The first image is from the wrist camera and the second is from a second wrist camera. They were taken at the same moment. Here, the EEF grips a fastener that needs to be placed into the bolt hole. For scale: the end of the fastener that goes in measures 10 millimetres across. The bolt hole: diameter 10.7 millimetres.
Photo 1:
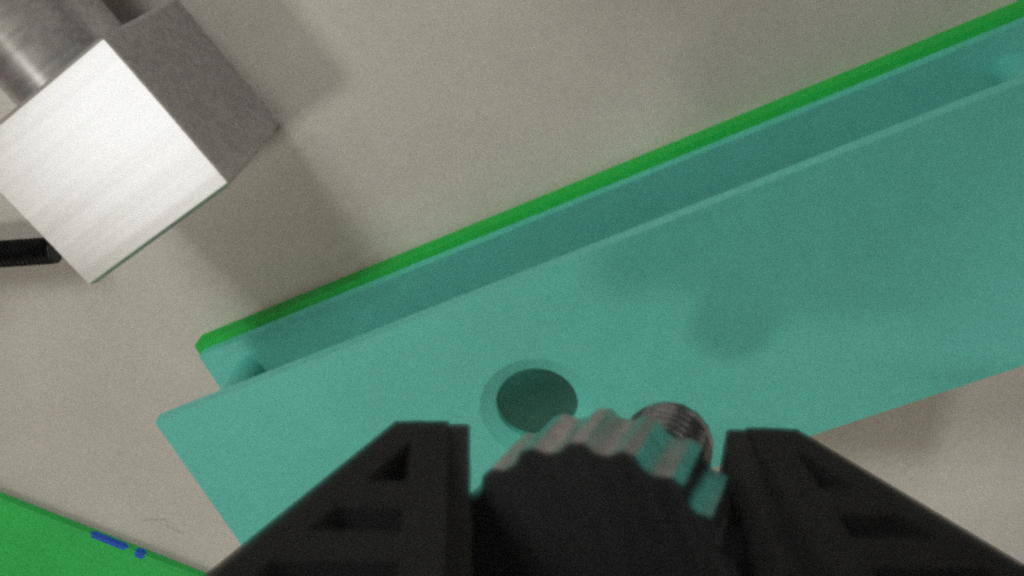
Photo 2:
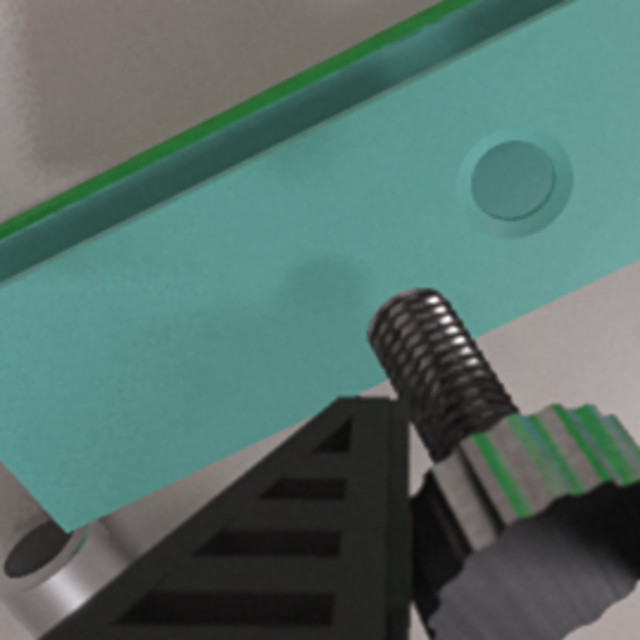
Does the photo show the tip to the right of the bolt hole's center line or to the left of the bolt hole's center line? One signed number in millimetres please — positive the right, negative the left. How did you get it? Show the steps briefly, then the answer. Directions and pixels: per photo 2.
Tip at [407, 320], bolt hole at [515, 184]
Gap along the axis ≈ 17.9 mm
Pushed straight in, it lands at [392, 248]
Its miss has a component of 137.0 px to the left
Scale that way ≈ 8.14 px/mm
Offset = 137.0 / 8.14 = 16.8 mm
So: -16.8
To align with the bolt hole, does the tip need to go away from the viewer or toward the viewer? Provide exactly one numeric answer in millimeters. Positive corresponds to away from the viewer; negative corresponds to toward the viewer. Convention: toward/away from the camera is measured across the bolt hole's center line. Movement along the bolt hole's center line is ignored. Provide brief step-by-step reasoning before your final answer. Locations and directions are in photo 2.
Photo 2: tip at [407, 320], bolt hole at [515, 184]
Photo 1: tip at [669, 443], bolt hole at [536, 408]
Let g be the gap along the axis, d the offset away from photo 2's camera, and s the offset to the right in photo 2
s ≈ -16.8 mm
In photo 2 it looks 7.4 mm out along the axis: 0.43 g + 0.89 d + 0.15 s = 7.4
In photo 1 it looks 2.6 mm out along the axis: 0.54 g - 0.78 d + 0.31 s = 2.6
Solving: g = 18.0 mm, d = 2.5 mm
So: -2.5
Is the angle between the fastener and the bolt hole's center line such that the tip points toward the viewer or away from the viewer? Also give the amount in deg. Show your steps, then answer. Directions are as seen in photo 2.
If it were straight, the fastener would be seen about 31° from end-on
It's seen about 48° from end-on
Its rear end leans 48 - 31 = 17° away from the viewer, so its tip points toward the viewer
So: 17 degrees toward
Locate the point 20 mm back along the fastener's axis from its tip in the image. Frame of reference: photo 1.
[627, 517]
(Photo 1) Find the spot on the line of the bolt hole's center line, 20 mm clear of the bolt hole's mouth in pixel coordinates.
[528, 506]
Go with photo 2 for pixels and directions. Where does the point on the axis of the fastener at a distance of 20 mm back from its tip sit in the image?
[488, 457]
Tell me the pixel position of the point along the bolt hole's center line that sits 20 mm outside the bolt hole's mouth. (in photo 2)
[553, 257]
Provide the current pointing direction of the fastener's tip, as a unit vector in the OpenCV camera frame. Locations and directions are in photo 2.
[-0.41, -0.60, 0.68]
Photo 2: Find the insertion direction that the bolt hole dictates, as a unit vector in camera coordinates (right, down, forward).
[-0.15, -0.45, 0.88]
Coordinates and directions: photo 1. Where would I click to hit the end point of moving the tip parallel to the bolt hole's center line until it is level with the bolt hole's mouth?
[659, 360]
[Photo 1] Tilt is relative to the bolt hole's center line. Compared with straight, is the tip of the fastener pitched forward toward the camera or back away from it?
The tip is pitched back away from the camera.
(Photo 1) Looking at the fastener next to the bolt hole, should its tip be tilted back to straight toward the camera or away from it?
Its tip should be tilted back toward the camera.
